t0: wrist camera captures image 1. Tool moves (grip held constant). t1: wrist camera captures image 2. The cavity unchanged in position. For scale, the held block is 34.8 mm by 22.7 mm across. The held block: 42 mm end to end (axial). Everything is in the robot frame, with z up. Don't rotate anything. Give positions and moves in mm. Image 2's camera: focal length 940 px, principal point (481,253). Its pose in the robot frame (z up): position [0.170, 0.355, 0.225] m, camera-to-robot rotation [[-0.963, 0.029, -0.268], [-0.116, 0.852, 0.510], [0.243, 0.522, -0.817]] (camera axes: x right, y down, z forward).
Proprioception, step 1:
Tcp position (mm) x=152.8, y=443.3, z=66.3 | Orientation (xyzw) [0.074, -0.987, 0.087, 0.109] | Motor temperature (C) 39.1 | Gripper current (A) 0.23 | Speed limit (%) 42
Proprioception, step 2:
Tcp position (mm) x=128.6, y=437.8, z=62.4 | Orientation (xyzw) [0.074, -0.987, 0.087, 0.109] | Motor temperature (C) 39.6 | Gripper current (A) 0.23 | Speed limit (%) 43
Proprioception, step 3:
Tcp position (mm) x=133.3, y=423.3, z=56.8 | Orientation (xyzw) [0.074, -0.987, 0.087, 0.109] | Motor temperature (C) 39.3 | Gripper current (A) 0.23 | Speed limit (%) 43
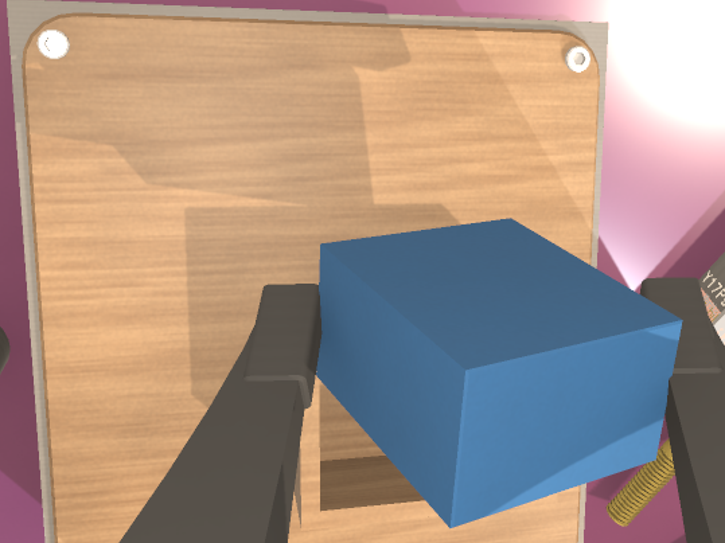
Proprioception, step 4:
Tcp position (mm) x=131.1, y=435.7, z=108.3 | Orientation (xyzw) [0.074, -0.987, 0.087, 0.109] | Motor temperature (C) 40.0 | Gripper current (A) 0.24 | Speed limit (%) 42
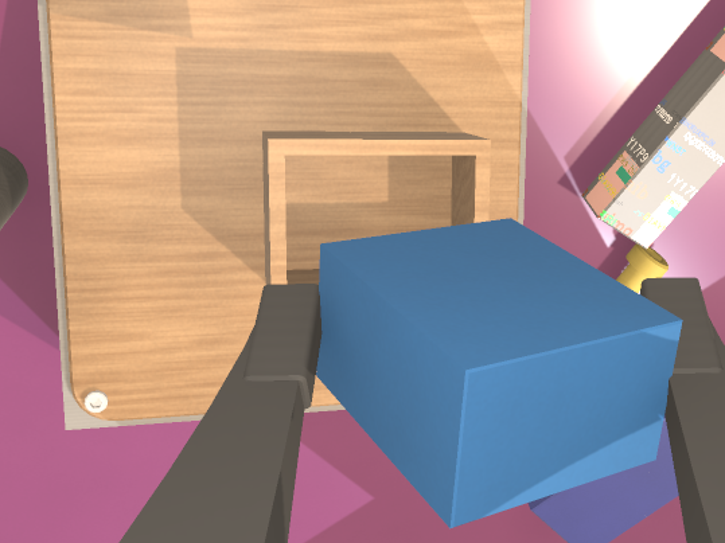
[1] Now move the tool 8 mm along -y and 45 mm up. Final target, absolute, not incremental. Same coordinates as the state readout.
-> x=131.1, y=427.7, z=153.3
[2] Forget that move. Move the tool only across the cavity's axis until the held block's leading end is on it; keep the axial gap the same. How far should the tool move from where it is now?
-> x=-3.3, y=-3.3, z=-1.2
